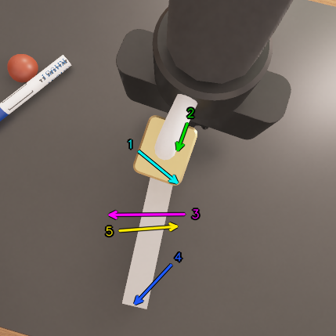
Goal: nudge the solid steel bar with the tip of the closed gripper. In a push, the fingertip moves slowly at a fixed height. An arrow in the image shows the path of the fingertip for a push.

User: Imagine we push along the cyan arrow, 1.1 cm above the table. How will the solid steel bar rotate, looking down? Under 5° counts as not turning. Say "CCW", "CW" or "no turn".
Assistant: CW
